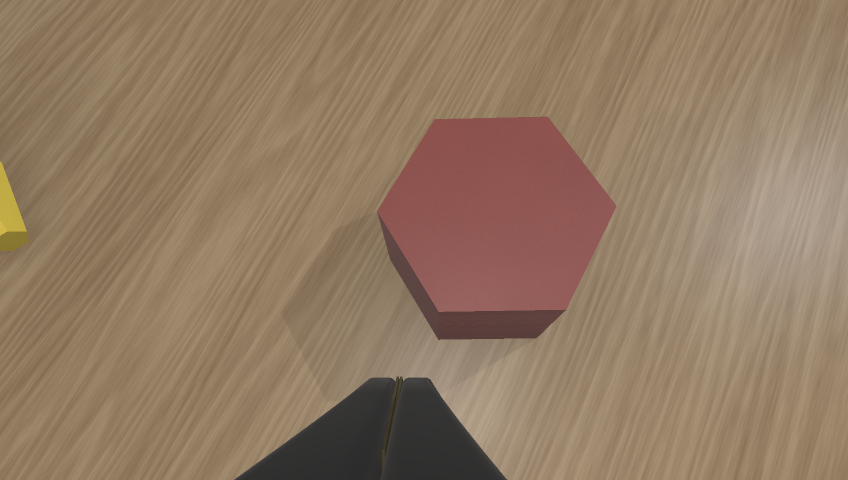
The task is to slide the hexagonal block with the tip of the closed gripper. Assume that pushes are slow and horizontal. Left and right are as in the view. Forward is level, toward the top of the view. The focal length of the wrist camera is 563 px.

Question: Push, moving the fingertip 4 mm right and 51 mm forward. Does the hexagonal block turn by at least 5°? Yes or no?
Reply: Yes

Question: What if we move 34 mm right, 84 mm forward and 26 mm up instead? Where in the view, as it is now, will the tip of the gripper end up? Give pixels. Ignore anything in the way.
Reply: (537, 33)

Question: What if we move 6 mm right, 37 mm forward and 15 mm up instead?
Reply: (422, 231)

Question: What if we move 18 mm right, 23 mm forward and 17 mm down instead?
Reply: (467, 316)
